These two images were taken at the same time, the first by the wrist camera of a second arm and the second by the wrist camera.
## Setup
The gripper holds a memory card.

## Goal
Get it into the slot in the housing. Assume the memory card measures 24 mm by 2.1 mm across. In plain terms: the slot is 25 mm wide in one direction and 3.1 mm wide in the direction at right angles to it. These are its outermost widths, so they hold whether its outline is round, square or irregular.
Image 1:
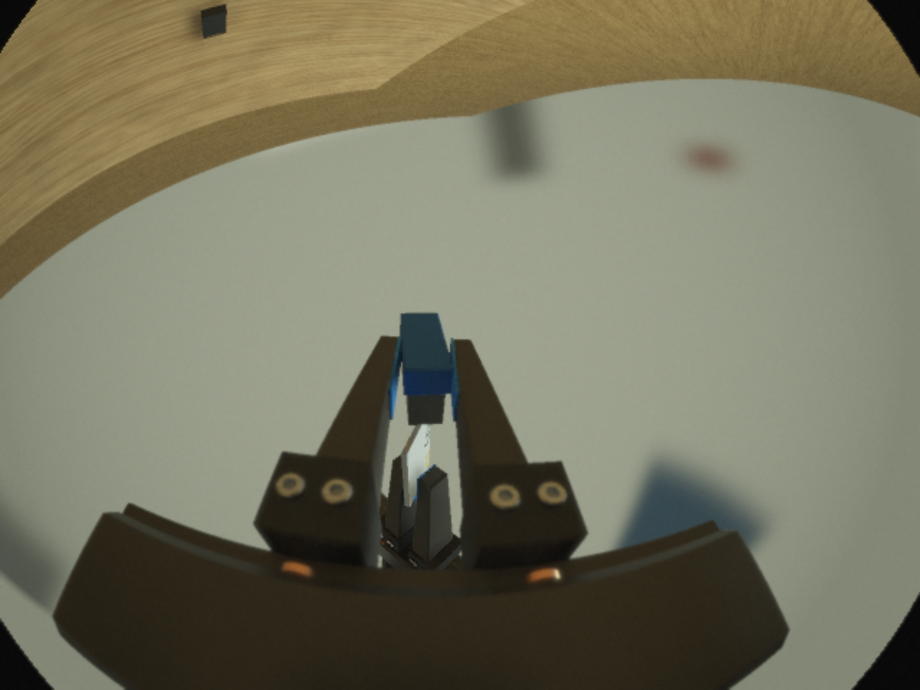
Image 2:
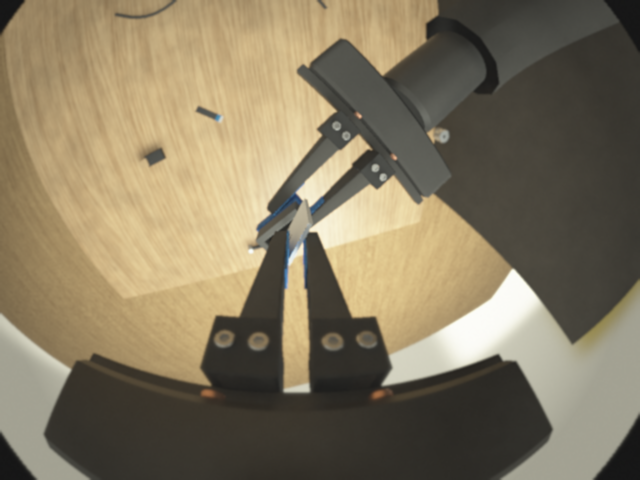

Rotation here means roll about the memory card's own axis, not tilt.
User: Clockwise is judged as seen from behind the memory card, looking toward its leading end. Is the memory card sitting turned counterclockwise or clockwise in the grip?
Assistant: Clockwise

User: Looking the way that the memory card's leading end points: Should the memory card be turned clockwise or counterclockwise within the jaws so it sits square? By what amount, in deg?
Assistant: Counterclockwise, 24°

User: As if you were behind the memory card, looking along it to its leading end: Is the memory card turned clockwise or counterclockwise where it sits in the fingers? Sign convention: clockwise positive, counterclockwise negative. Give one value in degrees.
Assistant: 24

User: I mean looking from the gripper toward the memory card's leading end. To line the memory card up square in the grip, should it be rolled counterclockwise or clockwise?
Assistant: Counterclockwise
